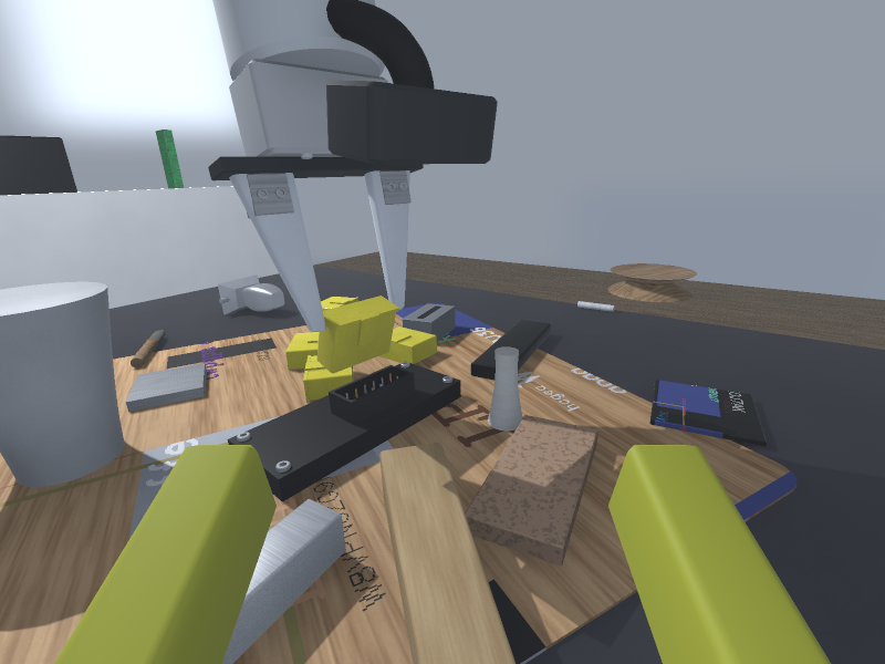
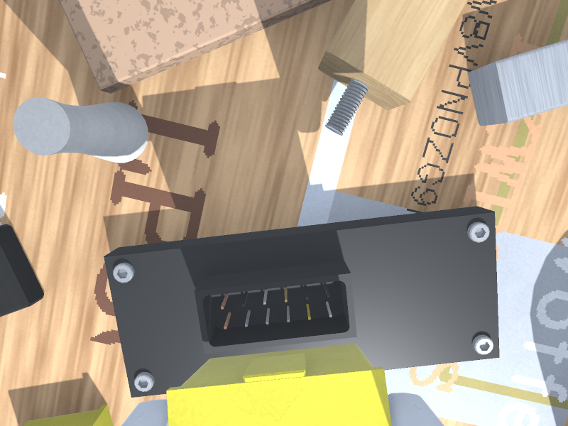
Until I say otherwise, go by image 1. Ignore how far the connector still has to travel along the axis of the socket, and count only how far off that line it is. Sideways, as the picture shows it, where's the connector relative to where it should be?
Too far left

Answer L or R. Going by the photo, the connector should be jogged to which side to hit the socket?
R

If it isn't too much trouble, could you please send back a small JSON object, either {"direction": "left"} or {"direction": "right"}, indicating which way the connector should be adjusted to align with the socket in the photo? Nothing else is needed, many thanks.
{"direction": "right"}

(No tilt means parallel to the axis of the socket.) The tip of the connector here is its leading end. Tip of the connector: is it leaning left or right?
Left.

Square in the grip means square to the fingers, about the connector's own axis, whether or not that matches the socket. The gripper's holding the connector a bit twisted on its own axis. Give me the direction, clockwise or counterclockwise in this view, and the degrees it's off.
Counterclockwise, 4.4°

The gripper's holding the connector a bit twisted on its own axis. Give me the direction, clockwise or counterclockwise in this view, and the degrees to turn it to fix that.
Clockwise, 4.4°

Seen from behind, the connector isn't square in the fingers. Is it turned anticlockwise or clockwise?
anticlockwise

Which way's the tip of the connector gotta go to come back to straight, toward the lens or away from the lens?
Toward

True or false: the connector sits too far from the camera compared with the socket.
True
